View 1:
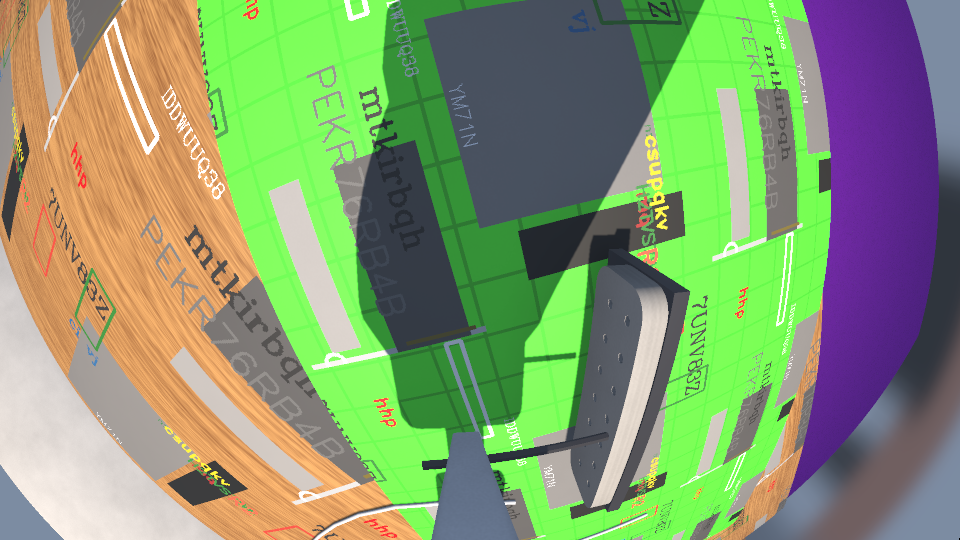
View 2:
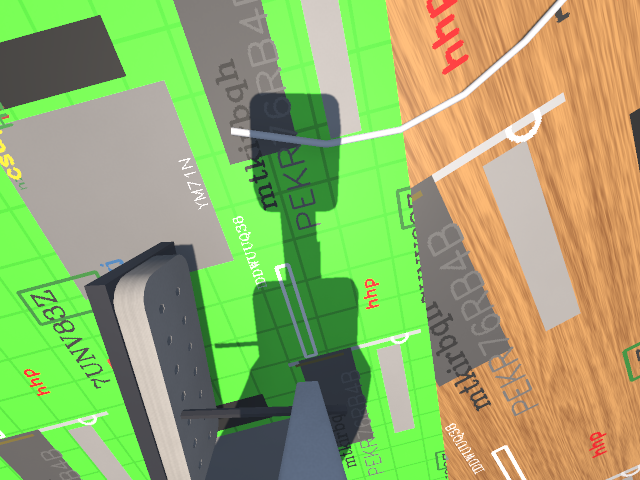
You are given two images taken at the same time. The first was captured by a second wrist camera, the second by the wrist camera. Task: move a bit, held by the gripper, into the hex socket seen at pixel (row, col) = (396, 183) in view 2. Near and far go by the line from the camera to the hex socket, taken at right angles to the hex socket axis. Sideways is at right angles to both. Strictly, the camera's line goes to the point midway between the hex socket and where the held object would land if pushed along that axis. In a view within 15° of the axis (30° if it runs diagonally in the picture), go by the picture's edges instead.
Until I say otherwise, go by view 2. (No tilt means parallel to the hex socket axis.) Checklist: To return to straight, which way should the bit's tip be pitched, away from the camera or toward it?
The tip should be pitched 3° toward the camera.
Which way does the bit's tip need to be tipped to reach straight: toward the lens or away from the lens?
Toward the lens, by 3°.
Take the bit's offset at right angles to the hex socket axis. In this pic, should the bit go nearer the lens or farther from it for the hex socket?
Farther
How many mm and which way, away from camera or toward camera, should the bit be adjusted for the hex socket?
5.5 mm away from the camera.
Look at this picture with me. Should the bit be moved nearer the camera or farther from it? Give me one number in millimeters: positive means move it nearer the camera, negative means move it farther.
-5.5 mm
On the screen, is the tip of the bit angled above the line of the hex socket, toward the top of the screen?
Yes
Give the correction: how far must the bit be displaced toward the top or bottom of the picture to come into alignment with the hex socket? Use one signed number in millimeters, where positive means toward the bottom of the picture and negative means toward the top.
-6.3 mm
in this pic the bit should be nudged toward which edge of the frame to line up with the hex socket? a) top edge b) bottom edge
a
